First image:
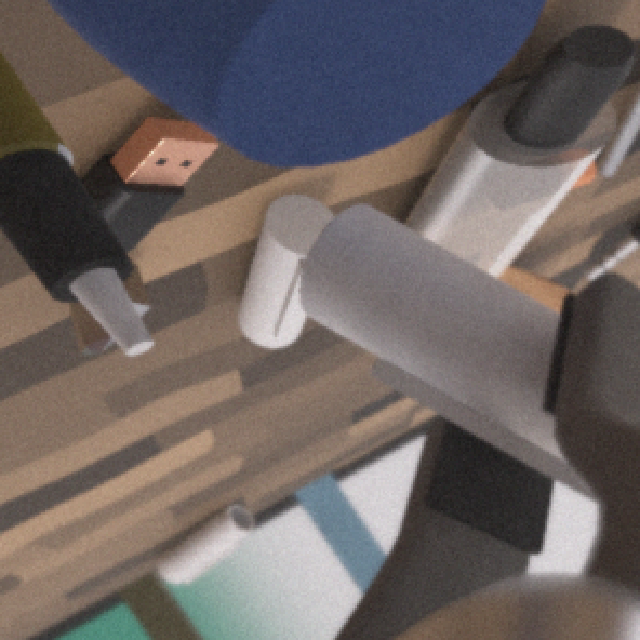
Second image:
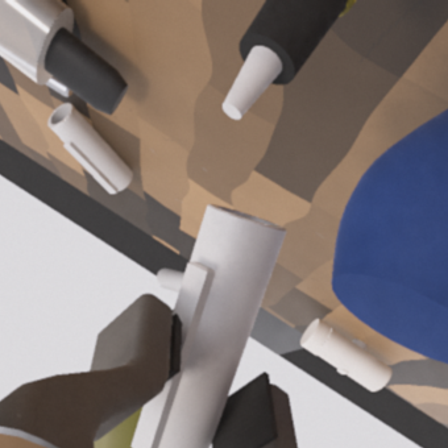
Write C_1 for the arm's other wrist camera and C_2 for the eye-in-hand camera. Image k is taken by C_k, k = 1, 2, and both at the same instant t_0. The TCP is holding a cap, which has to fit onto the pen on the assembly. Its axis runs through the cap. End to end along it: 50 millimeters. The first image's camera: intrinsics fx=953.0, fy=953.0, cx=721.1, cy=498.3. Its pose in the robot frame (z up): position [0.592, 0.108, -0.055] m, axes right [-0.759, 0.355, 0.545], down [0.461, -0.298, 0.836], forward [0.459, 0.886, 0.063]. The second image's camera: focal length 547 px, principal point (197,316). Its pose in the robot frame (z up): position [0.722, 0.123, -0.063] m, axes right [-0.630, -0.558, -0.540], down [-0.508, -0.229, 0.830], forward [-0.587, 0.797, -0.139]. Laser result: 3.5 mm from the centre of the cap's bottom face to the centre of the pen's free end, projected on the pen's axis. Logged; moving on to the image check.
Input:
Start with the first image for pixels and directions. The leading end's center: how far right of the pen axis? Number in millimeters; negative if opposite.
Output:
+24
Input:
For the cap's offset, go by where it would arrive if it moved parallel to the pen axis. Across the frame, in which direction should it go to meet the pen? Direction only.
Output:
left
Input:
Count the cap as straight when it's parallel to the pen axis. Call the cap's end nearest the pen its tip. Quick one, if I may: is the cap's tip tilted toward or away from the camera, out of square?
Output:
Away
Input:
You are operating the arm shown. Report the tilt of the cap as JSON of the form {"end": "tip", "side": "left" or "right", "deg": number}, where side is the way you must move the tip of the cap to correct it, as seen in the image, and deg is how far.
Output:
{"end": "tip", "side": "right", "deg": 25}
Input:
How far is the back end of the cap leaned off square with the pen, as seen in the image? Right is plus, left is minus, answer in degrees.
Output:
25°
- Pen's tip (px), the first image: (140,348)
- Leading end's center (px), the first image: (338,261)
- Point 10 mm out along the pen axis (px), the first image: (189,419)
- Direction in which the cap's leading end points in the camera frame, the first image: [-0.87, -0.49, 0.00]
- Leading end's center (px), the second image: (247,216)
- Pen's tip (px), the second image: (231,111)
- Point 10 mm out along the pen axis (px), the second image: (193,167)
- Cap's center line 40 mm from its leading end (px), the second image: (184,407)
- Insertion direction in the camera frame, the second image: [0.54, -0.83, 0.14]
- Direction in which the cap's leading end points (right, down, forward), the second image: [0.30, -0.92, -0.26]
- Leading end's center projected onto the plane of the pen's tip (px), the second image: (257,201)
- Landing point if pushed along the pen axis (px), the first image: (322,236)
